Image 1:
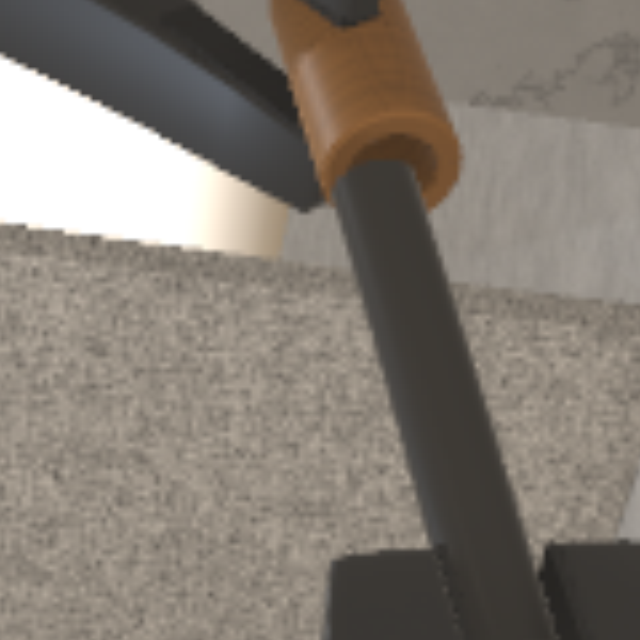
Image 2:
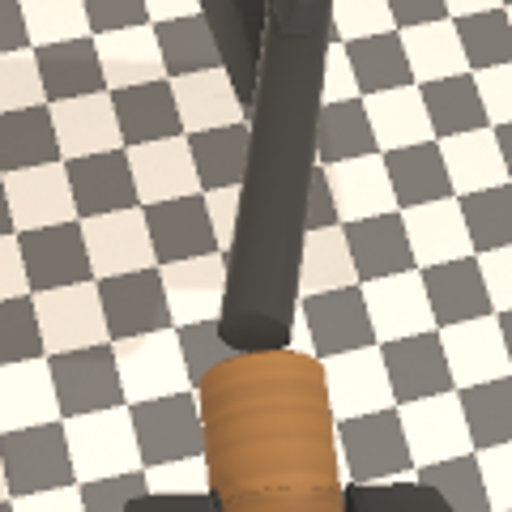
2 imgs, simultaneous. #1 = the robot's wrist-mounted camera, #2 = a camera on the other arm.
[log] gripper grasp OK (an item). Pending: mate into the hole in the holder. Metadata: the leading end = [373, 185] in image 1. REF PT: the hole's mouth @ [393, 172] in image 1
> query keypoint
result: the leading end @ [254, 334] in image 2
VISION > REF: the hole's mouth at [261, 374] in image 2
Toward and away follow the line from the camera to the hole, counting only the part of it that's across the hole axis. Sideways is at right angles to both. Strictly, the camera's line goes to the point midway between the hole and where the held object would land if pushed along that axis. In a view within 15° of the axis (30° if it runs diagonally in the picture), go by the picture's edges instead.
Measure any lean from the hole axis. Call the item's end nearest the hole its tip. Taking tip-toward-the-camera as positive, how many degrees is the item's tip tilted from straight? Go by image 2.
10 degrees
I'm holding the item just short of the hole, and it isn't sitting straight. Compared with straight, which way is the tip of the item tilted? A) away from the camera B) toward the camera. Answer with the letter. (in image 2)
B
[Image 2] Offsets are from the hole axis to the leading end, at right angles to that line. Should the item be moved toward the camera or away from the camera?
away from the camera
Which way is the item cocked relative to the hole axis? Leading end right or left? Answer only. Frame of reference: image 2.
left
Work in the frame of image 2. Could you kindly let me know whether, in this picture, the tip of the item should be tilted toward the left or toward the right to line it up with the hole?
The tip should be tilted toward the right.
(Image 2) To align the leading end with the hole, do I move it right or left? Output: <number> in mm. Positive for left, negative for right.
0
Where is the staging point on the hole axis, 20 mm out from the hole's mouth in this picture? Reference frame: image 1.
[453, 351]
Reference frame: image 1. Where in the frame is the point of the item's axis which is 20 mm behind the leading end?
[443, 420]
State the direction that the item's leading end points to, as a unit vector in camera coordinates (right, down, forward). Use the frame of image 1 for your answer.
[-0.11, -0.74, 0.67]
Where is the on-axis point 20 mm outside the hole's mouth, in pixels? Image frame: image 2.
[234, 167]
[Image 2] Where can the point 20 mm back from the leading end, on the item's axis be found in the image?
[281, 148]
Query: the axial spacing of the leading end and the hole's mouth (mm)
3 mm
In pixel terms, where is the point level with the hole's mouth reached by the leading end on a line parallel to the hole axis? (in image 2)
[257, 363]
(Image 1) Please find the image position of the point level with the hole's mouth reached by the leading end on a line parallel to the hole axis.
[365, 163]
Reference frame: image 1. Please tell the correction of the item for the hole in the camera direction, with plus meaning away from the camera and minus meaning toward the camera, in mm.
+2 mm
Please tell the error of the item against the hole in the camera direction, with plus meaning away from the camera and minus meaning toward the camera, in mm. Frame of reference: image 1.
-2 mm
